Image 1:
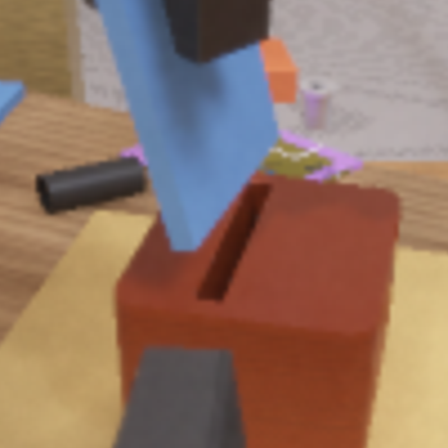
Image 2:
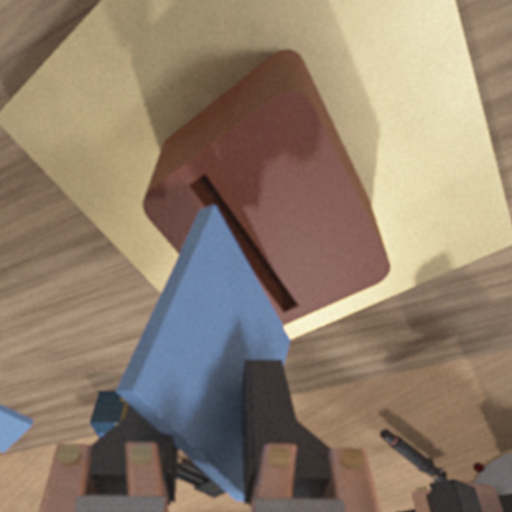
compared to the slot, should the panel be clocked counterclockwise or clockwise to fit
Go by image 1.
counterclockwise
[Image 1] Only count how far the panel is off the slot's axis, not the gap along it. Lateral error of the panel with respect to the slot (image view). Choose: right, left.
Left
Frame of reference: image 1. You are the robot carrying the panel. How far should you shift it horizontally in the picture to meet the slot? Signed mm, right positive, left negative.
+1 mm
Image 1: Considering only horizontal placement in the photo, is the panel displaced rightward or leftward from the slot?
It's displaced leftward.
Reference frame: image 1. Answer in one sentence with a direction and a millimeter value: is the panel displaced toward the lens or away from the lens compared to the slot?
It is displaced 2 mm toward the lens.
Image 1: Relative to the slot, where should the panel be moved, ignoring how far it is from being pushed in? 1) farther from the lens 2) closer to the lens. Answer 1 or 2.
1
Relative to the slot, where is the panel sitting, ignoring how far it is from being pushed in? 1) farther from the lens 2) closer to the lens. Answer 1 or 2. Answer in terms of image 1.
2
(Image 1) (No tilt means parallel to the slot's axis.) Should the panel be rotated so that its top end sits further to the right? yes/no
yes
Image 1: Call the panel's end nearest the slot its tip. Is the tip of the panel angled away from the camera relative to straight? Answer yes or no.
no
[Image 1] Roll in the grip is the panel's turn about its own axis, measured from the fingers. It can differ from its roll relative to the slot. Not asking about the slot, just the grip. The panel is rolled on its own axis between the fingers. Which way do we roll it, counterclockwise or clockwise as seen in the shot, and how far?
Clockwise, 30.2°
